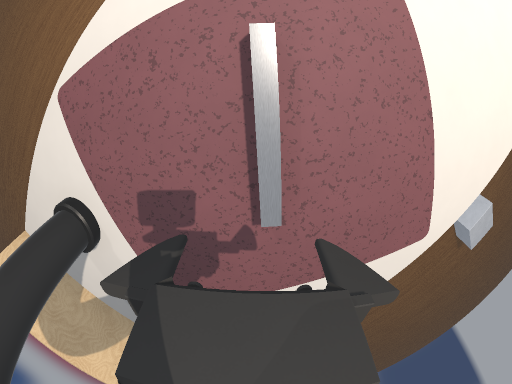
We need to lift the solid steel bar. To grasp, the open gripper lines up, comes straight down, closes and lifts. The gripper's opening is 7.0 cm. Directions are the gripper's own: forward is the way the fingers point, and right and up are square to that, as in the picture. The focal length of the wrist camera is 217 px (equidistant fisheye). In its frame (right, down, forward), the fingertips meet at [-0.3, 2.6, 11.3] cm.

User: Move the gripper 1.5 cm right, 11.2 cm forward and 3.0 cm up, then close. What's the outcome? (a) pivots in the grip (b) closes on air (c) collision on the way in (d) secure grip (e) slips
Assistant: d
